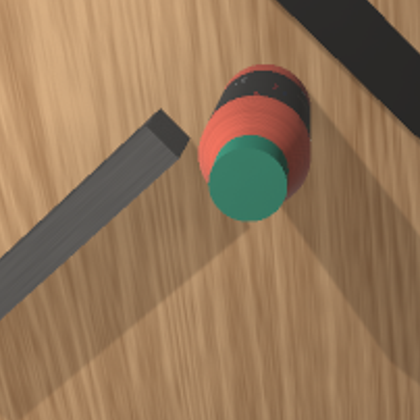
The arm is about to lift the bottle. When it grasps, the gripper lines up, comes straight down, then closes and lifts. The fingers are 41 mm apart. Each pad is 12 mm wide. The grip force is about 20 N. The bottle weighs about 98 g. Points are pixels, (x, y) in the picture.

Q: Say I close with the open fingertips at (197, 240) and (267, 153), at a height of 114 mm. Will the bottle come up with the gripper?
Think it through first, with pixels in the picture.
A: Way in: clear.
Between the pads: nothing. They close 8 mm short of it.
Answer: No.
